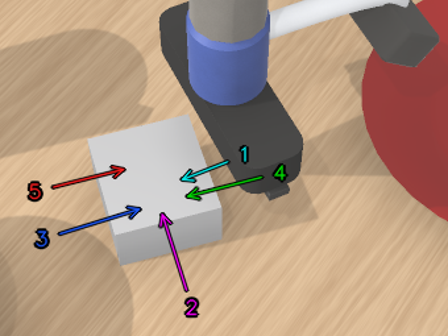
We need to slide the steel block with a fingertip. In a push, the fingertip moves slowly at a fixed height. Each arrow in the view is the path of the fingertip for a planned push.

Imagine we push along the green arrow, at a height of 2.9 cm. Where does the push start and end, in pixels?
From [261, 177] to [188, 196]

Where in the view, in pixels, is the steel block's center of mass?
[154, 189]

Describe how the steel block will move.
It slides, and turns clockwise by about 10° (seen from above).
